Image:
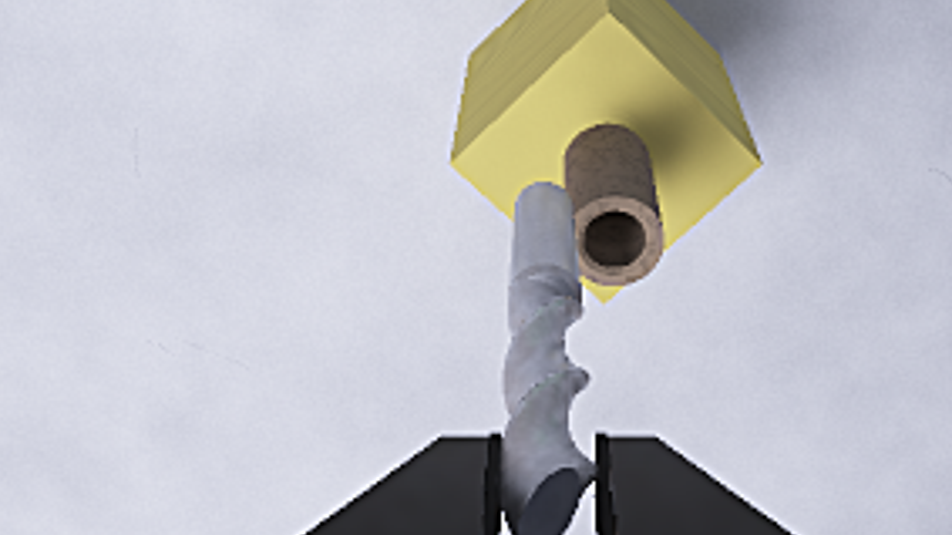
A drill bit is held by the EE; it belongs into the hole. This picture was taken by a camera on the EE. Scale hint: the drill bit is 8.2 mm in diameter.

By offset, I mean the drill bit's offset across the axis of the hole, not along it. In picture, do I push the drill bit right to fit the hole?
Yes

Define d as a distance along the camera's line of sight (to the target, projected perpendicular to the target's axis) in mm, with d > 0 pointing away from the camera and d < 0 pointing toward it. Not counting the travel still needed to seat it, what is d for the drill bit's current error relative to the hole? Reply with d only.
-7.8

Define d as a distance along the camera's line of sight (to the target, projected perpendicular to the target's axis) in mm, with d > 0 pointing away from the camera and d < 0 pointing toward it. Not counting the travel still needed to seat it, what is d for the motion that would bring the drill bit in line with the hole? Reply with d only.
7.8

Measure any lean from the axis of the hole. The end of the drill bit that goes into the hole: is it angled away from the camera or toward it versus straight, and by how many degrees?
Away from the camera, 10°

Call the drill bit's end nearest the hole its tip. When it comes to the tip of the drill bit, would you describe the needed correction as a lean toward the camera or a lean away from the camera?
Toward

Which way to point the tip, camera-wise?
Toward the camera.
